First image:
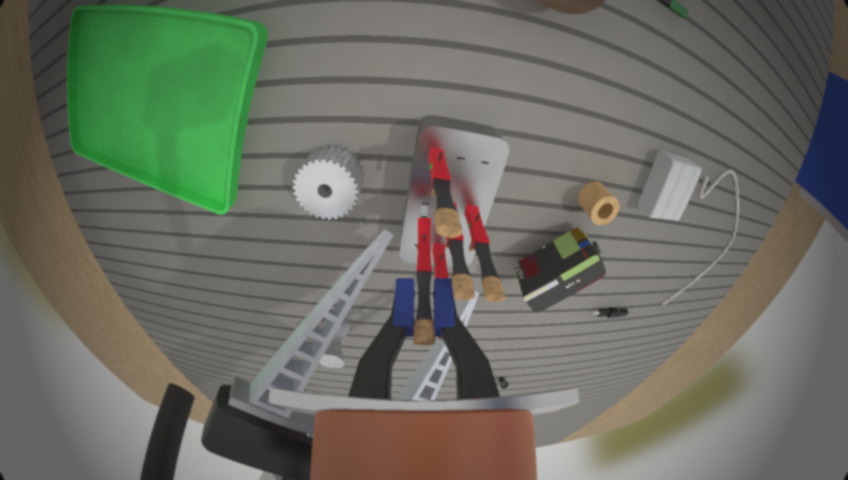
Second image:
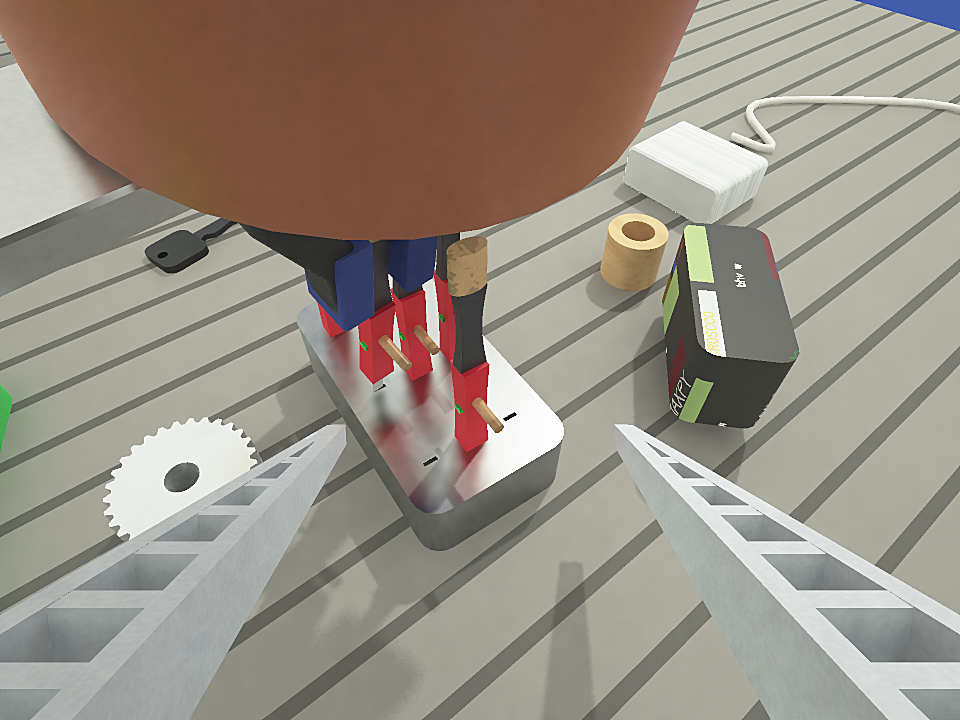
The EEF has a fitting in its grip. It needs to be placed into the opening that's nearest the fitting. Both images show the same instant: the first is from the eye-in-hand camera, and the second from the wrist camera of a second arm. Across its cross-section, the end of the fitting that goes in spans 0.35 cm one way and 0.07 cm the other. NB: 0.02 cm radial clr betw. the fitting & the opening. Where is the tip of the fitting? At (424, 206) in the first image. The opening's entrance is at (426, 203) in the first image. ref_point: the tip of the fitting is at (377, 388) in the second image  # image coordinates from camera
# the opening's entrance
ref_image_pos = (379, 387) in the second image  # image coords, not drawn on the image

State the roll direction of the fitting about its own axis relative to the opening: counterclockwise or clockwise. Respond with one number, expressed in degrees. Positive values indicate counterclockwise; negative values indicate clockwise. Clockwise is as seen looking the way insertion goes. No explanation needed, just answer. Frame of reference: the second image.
9
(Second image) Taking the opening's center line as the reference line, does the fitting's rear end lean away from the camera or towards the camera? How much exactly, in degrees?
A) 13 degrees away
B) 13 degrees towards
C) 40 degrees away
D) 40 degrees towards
B
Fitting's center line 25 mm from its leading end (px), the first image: (424, 243)
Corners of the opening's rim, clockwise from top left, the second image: (372, 389), (384, 383), (386, 386), (373, 392)
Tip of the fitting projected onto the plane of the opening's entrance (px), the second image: (378, 391)
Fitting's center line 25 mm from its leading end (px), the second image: (376, 342)
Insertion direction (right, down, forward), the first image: [-0.03, -0.61, 0.79]
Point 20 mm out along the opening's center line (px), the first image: (427, 225)
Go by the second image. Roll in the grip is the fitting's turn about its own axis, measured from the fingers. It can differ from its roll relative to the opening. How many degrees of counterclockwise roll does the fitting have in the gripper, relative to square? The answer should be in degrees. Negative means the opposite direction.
-1
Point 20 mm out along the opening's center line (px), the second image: (369, 339)
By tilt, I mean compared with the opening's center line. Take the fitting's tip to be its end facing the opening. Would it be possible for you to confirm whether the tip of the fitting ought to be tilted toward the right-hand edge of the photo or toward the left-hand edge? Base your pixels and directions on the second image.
It ought to be tilted toward the right-hand edge.
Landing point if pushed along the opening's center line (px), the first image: (423, 205)
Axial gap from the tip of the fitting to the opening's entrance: 1 mm
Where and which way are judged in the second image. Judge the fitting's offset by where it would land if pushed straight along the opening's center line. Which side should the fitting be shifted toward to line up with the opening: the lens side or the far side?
the far side
